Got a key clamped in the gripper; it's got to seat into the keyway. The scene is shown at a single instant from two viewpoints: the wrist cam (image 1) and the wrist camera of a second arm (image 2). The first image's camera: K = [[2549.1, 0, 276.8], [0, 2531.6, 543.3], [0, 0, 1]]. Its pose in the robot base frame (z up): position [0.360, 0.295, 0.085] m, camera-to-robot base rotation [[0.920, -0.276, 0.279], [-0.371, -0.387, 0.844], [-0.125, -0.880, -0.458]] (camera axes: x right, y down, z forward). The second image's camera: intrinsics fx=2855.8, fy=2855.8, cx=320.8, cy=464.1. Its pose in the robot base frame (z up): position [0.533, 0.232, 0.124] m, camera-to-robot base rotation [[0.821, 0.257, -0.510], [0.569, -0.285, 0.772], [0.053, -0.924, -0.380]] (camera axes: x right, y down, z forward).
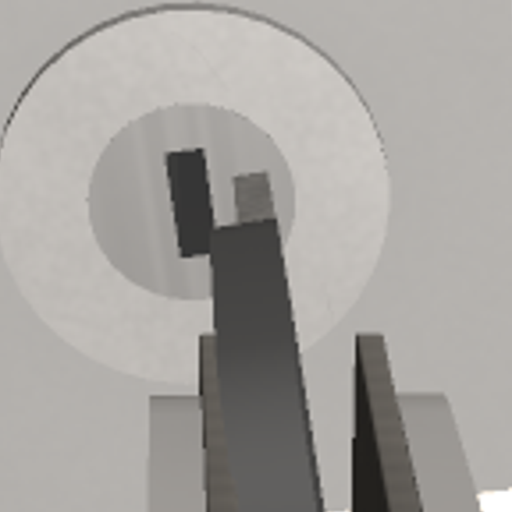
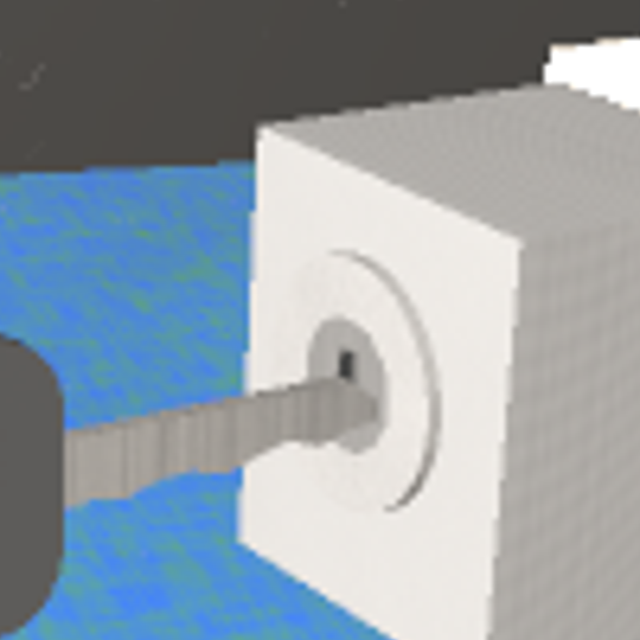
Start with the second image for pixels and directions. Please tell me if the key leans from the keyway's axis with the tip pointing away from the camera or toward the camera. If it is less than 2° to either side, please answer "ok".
ok

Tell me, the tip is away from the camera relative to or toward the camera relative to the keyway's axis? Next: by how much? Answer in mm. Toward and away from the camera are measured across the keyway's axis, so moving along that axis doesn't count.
toward, 3.1 mm

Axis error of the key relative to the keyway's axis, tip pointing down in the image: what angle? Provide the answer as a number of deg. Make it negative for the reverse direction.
0.0
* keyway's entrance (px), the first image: [192, 203]
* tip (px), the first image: [256, 207]
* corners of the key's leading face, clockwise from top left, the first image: [237, 195], [271, 189], [275, 219], [242, 224]
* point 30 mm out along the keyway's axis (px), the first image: [200, 409]
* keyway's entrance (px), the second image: [347, 385]
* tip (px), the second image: [370, 406]
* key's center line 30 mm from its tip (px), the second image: [79, 469]
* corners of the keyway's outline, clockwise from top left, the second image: [341, 345], [357, 354], [352, 424], [337, 415]
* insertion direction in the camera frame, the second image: [0.81, -0.18, 0.56]
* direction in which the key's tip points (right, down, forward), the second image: [0.81, -0.18, 0.56]
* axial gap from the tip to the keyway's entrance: 0.2 mm
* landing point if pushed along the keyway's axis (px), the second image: [371, 406]
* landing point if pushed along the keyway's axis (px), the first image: [256, 206]

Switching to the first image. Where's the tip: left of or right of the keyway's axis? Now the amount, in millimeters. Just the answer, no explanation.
right, 3.8 mm

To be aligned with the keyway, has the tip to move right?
no
